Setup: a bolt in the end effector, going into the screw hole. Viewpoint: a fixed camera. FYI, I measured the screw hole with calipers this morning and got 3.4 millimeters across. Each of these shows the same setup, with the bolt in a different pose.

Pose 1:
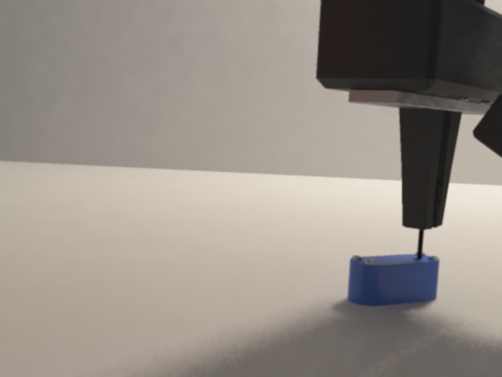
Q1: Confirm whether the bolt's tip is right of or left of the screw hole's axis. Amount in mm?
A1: Right, 1.4 mm
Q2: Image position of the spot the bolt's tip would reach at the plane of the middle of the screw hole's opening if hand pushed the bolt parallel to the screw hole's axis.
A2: (419, 259)
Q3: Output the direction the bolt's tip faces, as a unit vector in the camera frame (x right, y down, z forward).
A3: [-0.05, 0.99, 0.10]

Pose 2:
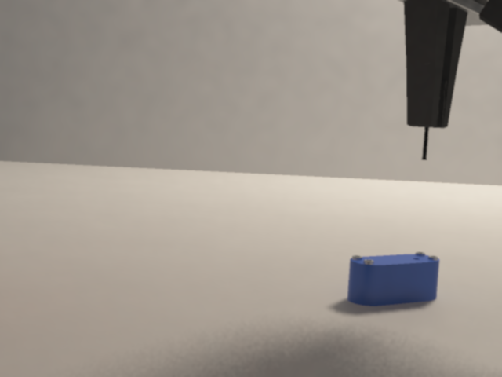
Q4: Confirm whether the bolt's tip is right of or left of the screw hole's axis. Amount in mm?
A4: 0.0 mm
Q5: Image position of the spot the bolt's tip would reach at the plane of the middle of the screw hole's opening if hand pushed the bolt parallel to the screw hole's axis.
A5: (416, 258)
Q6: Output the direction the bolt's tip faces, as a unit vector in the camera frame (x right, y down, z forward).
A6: [-0.05, 0.99, 0.10]

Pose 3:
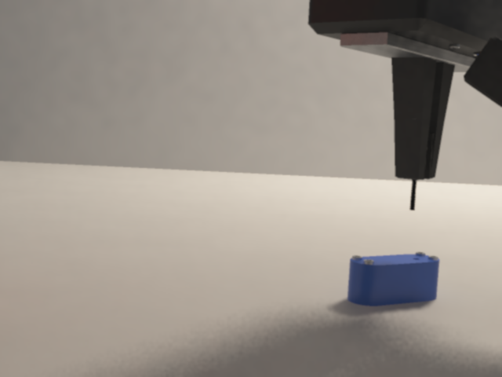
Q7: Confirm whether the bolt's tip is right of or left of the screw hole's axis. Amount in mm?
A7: Left, 4.1 mm
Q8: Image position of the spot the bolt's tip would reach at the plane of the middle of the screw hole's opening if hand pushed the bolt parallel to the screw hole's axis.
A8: (408, 256)
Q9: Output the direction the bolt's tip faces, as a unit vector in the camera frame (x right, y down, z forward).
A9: [-0.05, 0.99, 0.10]
